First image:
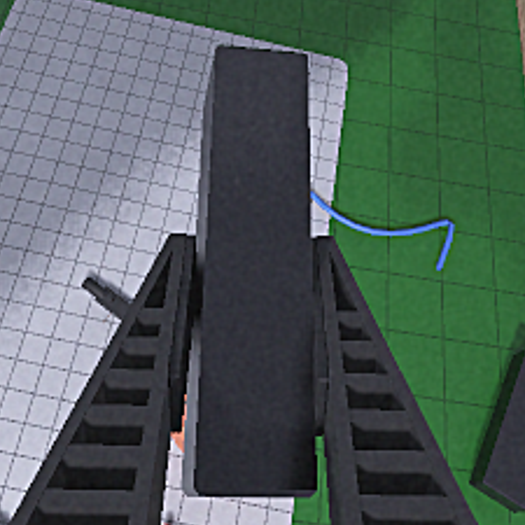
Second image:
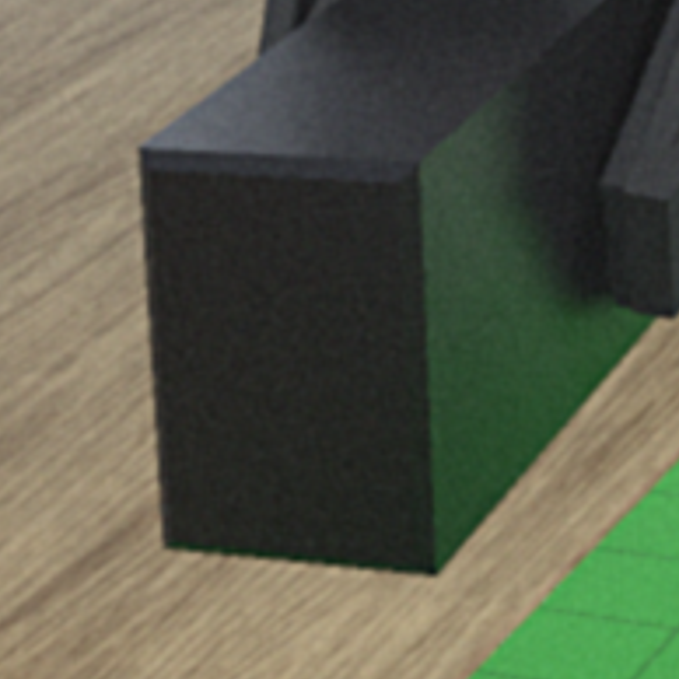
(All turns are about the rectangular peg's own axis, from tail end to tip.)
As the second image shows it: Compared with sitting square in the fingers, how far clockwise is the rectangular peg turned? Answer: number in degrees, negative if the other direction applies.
-8.2

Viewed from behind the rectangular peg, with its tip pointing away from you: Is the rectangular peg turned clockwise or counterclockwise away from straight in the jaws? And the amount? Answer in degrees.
Clockwise, 8.2°

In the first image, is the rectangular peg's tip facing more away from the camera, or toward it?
Away
